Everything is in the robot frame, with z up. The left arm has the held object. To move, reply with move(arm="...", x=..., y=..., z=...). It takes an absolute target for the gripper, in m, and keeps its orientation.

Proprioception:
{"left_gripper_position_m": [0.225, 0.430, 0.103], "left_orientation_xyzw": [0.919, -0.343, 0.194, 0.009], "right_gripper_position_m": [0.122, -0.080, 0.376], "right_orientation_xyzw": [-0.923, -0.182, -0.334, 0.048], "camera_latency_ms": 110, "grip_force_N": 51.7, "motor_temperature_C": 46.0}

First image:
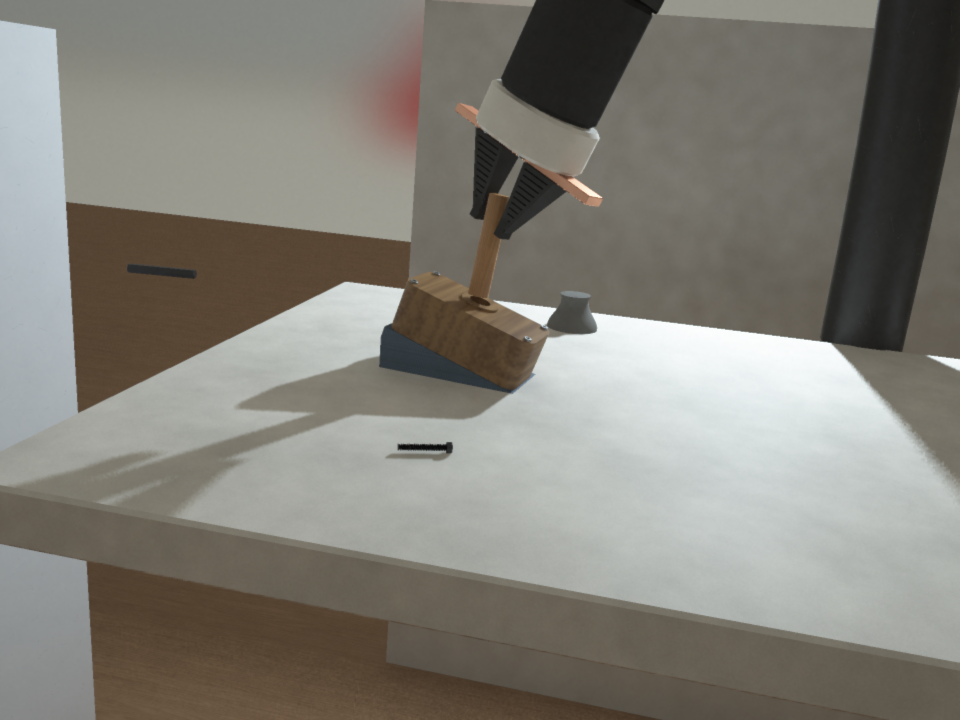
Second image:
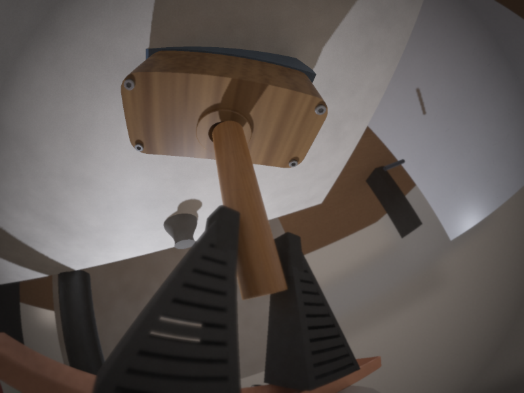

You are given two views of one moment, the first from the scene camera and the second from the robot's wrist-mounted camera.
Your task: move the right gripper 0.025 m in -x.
move(arm="right", x=0.097, y=-0.080, z=0.376)
